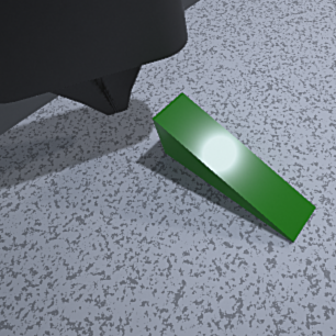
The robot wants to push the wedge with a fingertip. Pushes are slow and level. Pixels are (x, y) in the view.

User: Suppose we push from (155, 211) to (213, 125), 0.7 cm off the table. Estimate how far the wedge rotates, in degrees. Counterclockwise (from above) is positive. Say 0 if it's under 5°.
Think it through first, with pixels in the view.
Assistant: In the view, it goes mostly up.
The center of mass is at (216, 157). Projected to the push's height, it's at (217, 162).
The push's line passes left of the center of mass.
Pushing up, left of the center of mass, turns it clockwise.
Answer: -48
